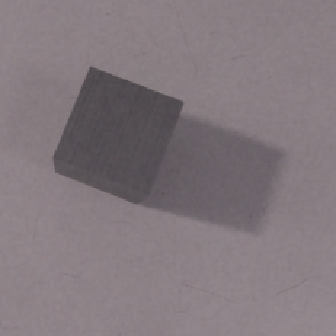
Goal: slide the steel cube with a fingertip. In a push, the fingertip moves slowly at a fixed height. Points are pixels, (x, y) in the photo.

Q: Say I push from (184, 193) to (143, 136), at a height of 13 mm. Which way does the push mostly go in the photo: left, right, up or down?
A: up

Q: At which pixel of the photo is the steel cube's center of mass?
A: (115, 139)

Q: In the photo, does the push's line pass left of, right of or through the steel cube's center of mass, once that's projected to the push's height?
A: Right of it

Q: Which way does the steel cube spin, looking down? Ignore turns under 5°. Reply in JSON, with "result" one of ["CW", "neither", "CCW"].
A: {"result": "CCW"}
